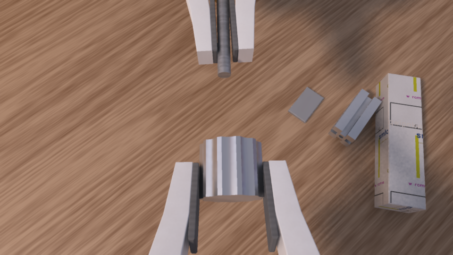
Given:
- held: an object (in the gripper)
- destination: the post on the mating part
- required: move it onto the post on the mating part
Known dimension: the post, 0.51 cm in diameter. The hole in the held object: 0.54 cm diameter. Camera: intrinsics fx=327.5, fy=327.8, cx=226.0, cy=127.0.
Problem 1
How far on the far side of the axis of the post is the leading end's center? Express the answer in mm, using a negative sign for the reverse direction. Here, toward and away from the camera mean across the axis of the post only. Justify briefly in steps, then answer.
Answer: Leading end at [230, 145], post at [224, 75]
Gap along the axis ≈ 28.1 mm
Pushed straight on, it lands at [228, 74]
Its miss has a component of 0.5 px nearer to the camera
Scale that way ≈ 1.23 px/mm
Offset = 0.5 / 1.23 = 0.4 mm
Final answer: -0.4
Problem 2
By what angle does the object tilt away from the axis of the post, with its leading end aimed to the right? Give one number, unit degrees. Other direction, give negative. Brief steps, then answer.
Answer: Leading end at [230, 145]
10 mm back along its center line: [231, 172]
If it were straight, that would be at [231, 172]
The difference has a component of 0.1 px to the left
At about 2.89 px/mm, that's 0.1 / 2.89 = 0.0 mm
Its tail end leans asin(0.0 / 10) = 0° that way
Final answer: 0
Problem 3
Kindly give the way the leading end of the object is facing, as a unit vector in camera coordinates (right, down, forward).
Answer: [-0.02, -0.95, 0.32]
